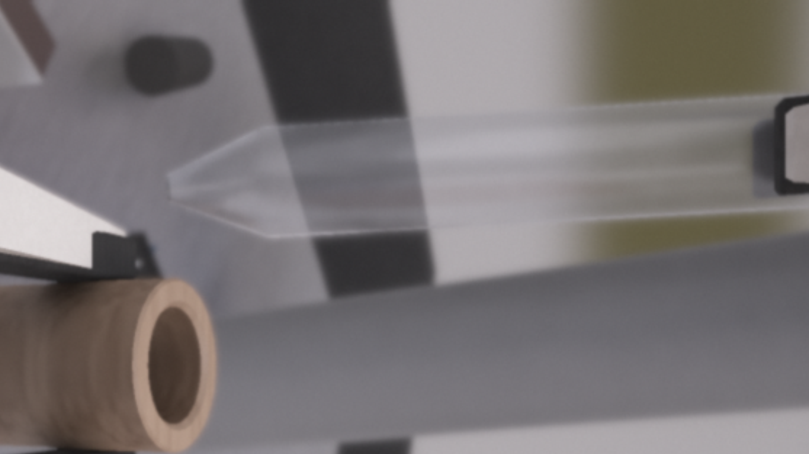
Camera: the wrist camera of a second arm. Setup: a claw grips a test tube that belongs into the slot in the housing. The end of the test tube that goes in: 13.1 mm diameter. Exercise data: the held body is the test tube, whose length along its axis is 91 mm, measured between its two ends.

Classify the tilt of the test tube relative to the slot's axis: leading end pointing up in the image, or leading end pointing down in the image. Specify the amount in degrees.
1° down
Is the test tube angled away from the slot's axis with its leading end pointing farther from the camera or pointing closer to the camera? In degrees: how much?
20° closer
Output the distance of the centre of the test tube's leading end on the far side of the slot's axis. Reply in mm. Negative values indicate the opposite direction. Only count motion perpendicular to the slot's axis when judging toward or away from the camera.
-2
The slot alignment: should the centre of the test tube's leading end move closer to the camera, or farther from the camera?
Farther
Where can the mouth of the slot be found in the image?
[180, 365]
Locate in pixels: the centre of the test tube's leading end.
[168, 188]
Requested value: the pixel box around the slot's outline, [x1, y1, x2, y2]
[151, 306, 205, 424]
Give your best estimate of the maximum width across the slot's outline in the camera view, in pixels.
118
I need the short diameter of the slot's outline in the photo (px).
55
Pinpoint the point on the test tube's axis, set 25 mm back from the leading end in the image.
[377, 176]
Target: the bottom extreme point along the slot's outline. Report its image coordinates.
[182, 423]
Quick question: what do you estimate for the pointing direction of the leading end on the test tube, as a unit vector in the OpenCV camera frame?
[-1.00, 0.05, 0.06]
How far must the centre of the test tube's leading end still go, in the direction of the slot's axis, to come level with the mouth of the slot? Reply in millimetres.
1 mm
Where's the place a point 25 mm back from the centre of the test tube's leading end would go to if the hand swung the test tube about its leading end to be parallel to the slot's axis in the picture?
[369, 171]
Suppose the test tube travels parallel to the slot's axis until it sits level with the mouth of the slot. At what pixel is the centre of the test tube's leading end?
[163, 189]
